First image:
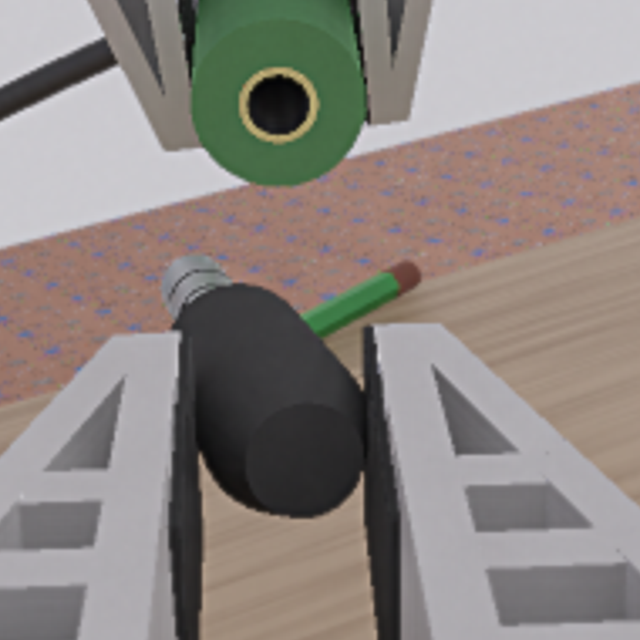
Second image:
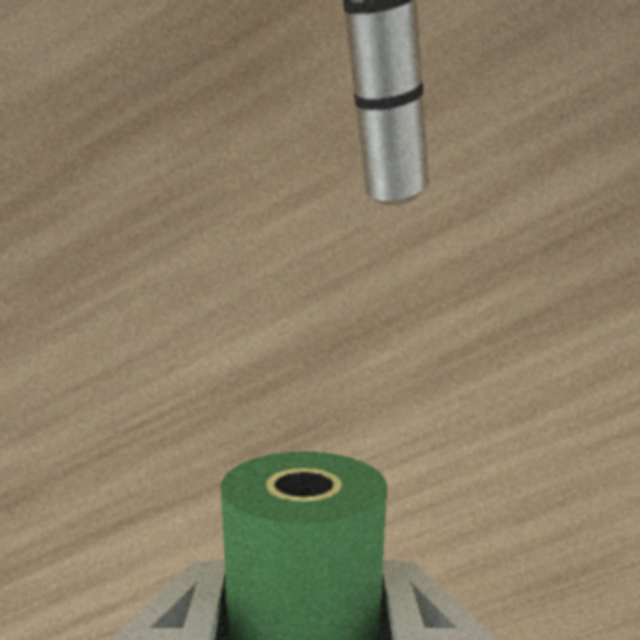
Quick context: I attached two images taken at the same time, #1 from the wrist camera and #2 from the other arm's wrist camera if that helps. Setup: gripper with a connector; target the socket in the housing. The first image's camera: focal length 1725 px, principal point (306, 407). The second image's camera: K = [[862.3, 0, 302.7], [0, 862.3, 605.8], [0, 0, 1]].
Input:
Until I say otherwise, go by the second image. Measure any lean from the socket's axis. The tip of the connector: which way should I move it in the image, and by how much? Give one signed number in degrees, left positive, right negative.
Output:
9.3°
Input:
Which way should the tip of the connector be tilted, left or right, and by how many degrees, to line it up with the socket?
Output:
Left, 9.3 degrees
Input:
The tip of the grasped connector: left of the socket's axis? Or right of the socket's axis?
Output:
right
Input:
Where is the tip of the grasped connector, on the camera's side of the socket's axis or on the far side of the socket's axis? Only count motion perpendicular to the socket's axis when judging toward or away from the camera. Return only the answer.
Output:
far side
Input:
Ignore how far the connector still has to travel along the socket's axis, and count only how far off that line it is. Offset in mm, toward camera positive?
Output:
-7 mm
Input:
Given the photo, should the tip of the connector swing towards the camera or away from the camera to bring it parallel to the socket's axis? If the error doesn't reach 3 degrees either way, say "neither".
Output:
towards
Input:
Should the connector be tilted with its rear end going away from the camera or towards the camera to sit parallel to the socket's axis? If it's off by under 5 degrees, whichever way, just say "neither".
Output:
away
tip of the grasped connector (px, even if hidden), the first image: (193, 285)
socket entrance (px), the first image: (278, 105)
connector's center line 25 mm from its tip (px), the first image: (228, 341)
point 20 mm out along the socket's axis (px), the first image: (282, 175)
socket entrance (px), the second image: (303, 484)
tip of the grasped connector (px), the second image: (398, 195)
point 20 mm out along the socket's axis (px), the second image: (303, 300)
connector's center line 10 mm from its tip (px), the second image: (387, 85)
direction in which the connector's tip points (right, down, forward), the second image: [0.17, 0.67, 0.72]
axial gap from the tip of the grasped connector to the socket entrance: 29 mm
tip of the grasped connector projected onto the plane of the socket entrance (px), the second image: (383, 461)
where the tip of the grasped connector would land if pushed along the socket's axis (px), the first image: (199, 172)
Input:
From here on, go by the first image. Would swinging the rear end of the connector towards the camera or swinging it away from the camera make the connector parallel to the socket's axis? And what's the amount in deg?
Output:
15.0 degrees away
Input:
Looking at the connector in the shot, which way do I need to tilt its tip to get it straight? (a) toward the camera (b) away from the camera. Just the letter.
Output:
a
